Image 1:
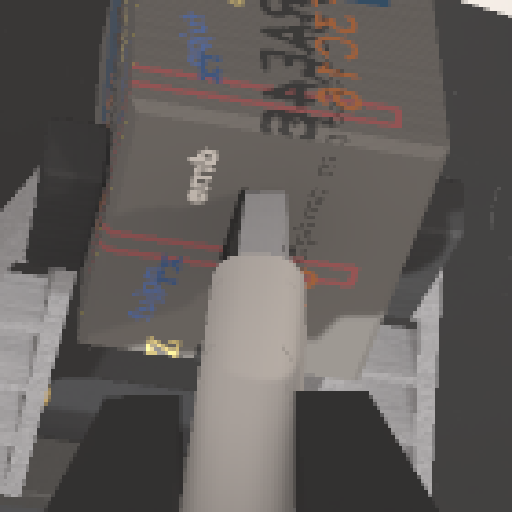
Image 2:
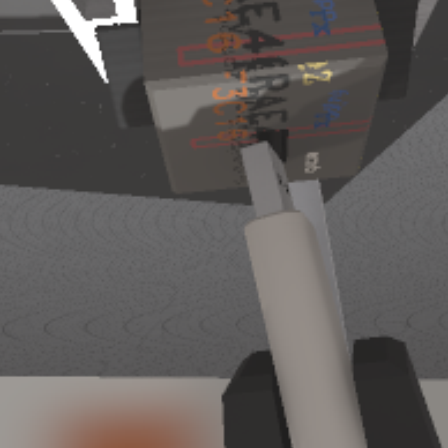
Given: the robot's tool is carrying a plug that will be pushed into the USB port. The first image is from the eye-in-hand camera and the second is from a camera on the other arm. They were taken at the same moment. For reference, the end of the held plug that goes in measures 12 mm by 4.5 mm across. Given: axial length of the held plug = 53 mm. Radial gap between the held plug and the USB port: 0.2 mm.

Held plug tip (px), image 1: (268, 233)
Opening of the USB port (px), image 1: (250, 231)
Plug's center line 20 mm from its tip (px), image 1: (254, 360)
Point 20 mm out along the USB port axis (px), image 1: (251, 369)
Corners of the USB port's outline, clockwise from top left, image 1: (240, 188), (284, 194), (260, 273), (217, 267)
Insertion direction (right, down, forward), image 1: [-0.01, -0.73, 0.69]
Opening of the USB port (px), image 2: (272, 148)
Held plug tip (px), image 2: (262, 155)
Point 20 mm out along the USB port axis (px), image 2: (290, 267)
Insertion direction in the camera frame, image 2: [-0.07, -0.84, 0.54]
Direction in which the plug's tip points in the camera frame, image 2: [-0.17, -0.86, 0.48]
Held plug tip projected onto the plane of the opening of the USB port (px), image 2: (261, 151)
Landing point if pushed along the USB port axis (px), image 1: (268, 229)
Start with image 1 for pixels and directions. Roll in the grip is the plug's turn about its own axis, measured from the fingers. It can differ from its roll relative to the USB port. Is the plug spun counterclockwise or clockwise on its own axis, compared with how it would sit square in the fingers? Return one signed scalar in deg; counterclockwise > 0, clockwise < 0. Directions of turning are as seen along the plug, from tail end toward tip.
2
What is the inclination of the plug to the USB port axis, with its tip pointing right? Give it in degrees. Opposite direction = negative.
5
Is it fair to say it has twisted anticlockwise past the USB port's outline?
Yes
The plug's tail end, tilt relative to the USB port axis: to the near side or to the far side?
Near side
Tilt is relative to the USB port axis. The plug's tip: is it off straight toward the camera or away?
Away, by 5°.
